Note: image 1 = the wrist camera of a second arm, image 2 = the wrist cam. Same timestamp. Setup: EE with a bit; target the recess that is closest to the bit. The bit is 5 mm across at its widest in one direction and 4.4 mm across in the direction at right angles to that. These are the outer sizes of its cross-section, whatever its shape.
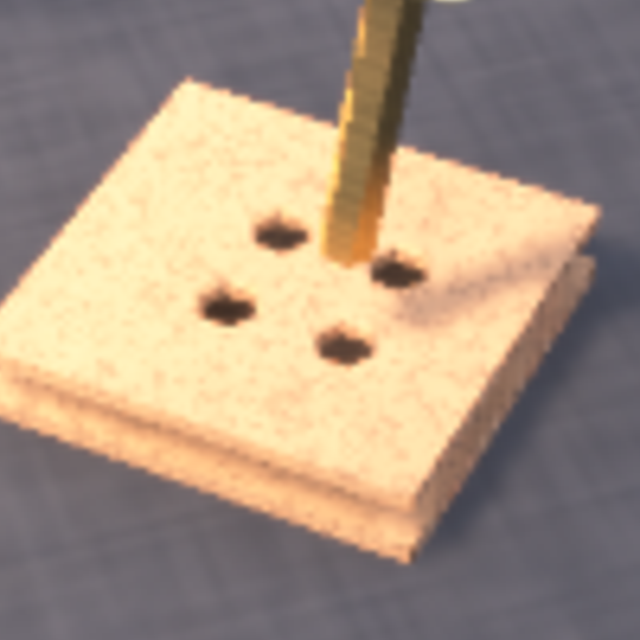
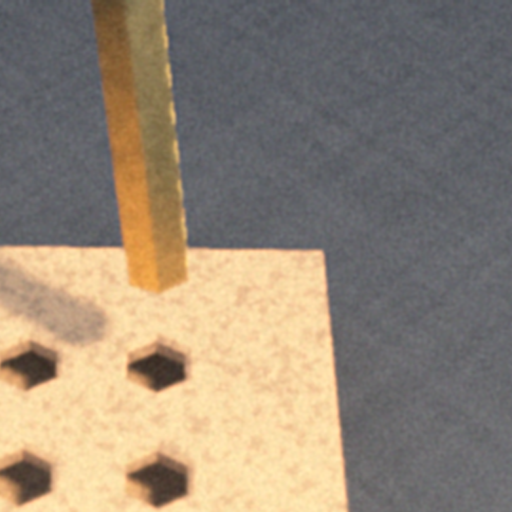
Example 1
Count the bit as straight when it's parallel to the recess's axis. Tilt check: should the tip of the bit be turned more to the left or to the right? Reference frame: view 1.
right
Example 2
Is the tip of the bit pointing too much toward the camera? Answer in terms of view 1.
Yes
